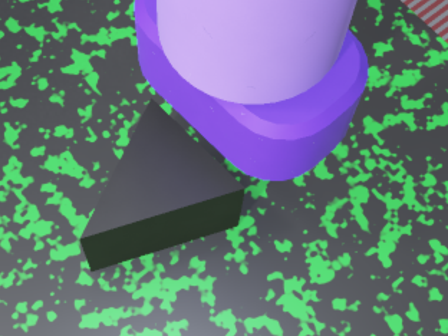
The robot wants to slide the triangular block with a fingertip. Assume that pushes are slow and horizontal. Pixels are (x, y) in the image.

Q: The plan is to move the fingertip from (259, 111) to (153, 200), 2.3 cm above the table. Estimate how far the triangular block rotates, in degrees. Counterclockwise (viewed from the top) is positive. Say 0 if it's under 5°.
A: 0
